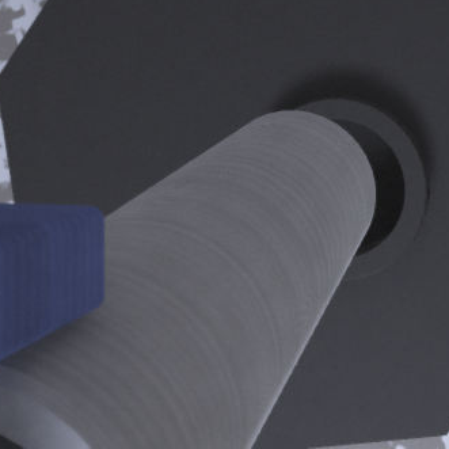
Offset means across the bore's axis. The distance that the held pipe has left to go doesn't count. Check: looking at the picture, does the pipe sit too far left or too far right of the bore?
Too far right
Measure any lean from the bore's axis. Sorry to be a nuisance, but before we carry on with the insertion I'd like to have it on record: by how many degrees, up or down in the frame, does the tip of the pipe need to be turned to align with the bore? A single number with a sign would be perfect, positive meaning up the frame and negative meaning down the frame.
-7.2°
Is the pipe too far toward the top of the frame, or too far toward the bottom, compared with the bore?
Too far toward the top
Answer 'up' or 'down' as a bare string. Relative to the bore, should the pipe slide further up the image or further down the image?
down
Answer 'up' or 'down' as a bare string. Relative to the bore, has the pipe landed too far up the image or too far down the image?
up
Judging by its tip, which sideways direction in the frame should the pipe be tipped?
Right
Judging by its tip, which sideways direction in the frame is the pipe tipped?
Left
